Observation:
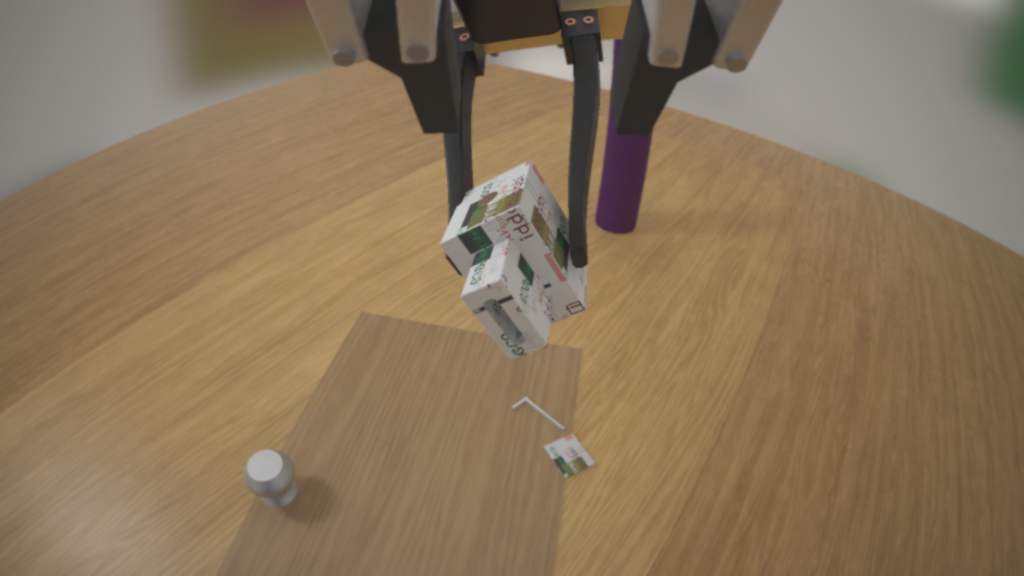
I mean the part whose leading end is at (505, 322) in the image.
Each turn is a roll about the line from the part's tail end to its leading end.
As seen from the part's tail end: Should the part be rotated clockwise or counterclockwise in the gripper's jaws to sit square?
Counterclockwise
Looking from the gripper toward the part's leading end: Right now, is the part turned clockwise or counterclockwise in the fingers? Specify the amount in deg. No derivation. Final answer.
Clockwise, 21°
